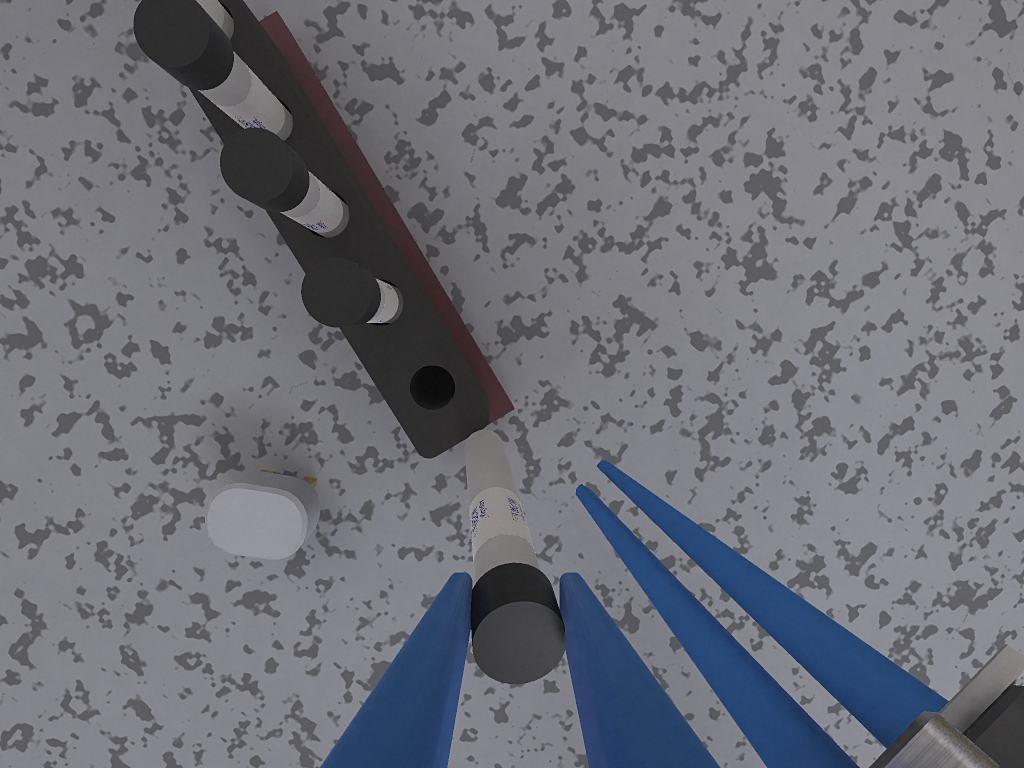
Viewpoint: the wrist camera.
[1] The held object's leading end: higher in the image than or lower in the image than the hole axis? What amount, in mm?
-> 24.1 mm lower
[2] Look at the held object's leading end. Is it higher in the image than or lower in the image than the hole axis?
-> Lower
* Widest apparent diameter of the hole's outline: 45 px
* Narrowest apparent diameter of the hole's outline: 44 px
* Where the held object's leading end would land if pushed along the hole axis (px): [484, 447]
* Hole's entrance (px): [432, 387]
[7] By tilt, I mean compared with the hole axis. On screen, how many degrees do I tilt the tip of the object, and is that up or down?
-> 7°, down
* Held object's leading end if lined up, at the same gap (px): [432, 387]
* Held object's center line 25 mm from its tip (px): [488, 471]
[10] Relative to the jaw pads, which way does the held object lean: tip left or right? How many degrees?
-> 6° left
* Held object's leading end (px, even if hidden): [484, 447]
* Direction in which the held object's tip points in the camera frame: [-0.11, -0.23, 0.97]
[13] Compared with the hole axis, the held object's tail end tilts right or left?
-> Right
